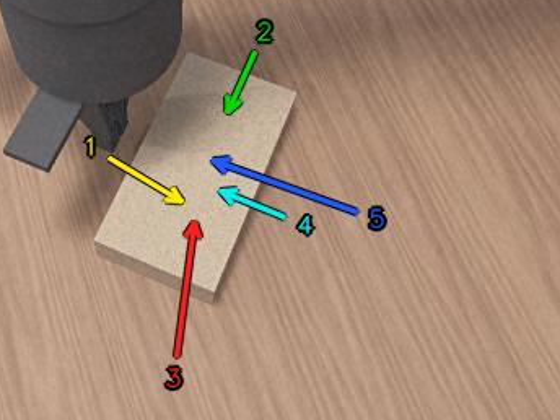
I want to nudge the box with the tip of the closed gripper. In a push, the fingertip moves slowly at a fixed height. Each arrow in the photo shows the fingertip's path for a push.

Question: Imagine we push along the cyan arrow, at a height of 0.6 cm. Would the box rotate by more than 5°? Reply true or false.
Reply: false

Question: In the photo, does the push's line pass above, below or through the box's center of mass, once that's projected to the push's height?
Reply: Through it

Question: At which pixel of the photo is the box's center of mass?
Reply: (199, 172)

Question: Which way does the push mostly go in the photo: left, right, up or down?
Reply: left
